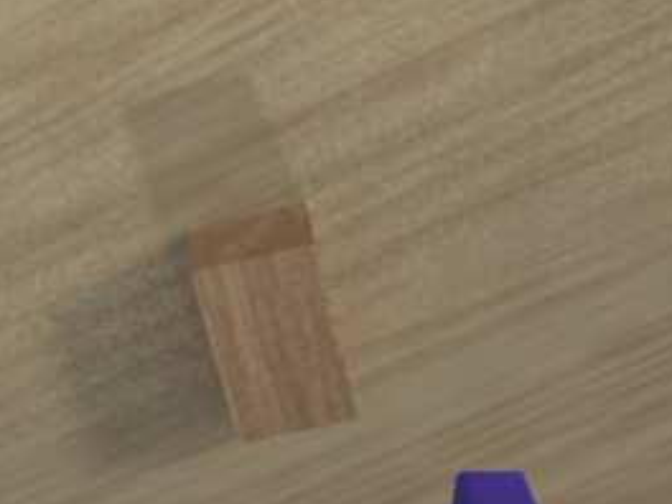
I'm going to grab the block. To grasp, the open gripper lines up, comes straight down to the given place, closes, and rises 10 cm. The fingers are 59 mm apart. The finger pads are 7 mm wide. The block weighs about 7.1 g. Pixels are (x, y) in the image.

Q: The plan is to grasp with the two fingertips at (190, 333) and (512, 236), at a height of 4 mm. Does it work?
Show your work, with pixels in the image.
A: Way in: clear.
The fingers overlap it by 12 mm from their tips.
Width at the pads: 20 mm
Once gripped, the pads press on it head-on.
Weight: about 7.1 g
Center of mass: (272, 324), 1 mm horizontally from the middle of where it's gripped
The pads can hold that.
Answer: Yes.
